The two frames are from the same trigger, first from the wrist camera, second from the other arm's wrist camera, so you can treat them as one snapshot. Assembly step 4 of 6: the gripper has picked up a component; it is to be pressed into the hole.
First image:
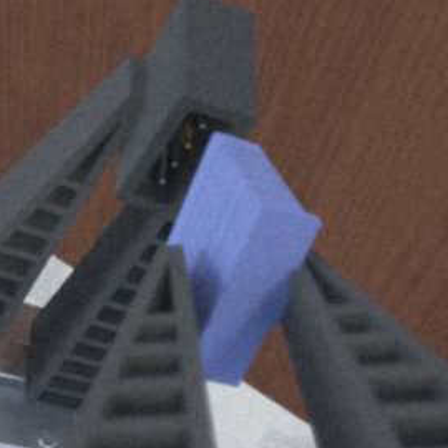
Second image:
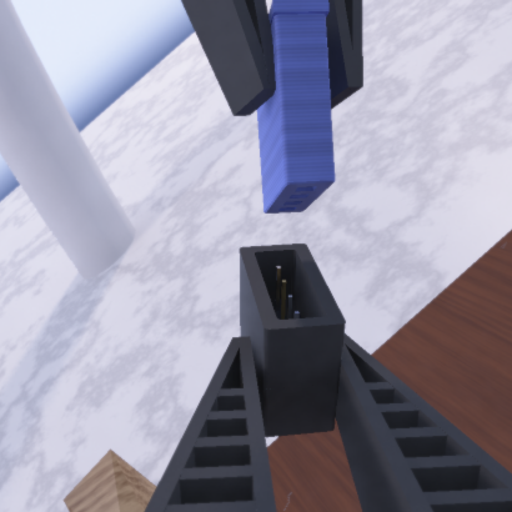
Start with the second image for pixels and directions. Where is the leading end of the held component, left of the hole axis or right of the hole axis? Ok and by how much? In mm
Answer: Right, 0.9 mm
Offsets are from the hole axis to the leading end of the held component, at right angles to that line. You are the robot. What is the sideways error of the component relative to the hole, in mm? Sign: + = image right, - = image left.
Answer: +0.9 mm
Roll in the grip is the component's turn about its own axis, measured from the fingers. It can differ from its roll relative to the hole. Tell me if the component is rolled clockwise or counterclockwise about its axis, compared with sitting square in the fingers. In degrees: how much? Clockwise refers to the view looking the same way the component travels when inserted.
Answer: Clockwise, 23°
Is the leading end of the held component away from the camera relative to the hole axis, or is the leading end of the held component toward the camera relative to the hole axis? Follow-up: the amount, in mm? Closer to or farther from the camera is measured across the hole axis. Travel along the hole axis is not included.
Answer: Away, 6.5 mm
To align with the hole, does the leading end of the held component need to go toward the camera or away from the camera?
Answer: Toward
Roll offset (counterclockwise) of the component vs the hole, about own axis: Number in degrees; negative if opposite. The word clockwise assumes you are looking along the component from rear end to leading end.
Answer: -1
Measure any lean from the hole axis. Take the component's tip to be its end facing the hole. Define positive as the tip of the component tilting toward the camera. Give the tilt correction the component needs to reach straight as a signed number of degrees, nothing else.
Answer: -31
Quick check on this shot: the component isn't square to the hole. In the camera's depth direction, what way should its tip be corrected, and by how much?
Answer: Away from the camera, 31°
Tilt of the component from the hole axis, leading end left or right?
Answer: Right
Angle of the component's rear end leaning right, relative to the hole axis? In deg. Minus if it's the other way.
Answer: -6
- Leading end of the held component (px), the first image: [206, 211]
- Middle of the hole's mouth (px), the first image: [181, 162]
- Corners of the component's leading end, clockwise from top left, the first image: [213, 130], [261, 145], [198, 283], [154, 272]
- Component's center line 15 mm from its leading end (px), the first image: [227, 254]
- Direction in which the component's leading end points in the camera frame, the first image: [-0.19, -0.53, 0.83]
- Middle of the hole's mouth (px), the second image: [287, 281]
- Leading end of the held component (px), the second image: [295, 199]
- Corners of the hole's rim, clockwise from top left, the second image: [253, 251], [295, 249], [327, 316], [277, 320]
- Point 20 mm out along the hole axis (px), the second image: [291, 176]
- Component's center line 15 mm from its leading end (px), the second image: [290, 116]
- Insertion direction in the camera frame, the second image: [0.00, 0.81, 0.59]
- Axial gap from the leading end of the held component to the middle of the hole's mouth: 13.4 mm
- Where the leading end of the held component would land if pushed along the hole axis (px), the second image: [292, 266]
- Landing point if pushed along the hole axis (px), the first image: [207, 146]
